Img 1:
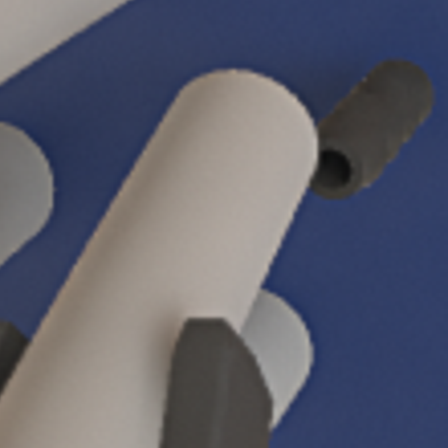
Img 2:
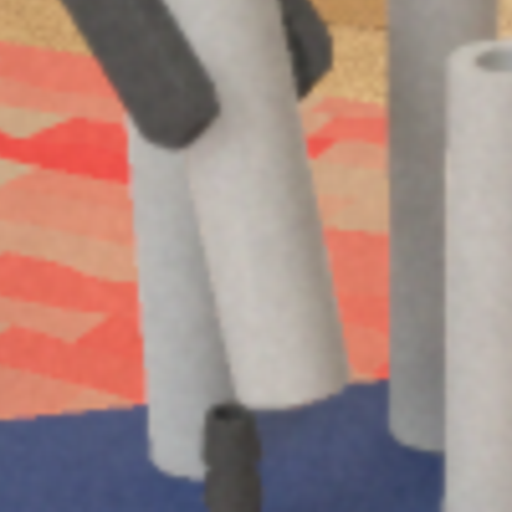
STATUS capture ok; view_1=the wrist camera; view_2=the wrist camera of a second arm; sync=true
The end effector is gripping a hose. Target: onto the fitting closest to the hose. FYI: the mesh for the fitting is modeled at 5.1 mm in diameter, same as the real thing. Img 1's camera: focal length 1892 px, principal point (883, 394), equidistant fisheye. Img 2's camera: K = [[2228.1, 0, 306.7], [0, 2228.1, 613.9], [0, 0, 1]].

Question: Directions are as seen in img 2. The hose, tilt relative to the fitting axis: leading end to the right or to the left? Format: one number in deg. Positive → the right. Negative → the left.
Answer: 9

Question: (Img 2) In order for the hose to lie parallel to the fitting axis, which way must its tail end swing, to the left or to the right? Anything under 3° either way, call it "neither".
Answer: right

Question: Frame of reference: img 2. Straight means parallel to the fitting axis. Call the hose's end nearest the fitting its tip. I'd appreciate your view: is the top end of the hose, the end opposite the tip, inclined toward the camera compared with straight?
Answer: No

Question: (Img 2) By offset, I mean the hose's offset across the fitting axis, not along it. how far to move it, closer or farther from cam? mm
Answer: closer, 1.6 mm

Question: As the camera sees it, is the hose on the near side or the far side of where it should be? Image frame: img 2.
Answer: the far side
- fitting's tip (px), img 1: (331, 169)
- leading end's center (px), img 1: (243, 137)
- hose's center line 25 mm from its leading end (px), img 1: (110, 393)
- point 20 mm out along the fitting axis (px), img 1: (224, 293)
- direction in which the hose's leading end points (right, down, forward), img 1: [0.00, -0.61, 0.79]
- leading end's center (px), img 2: (294, 389)
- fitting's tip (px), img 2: (229, 413)
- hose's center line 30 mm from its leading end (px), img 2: (217, 20)
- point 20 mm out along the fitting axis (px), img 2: (217, 181)
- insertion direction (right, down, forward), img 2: [0.03, 0.84, 0.55]
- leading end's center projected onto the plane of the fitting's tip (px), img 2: (295, 401)
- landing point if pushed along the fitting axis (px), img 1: (249, 131)

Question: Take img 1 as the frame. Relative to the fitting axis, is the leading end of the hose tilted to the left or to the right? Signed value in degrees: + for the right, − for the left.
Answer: -1
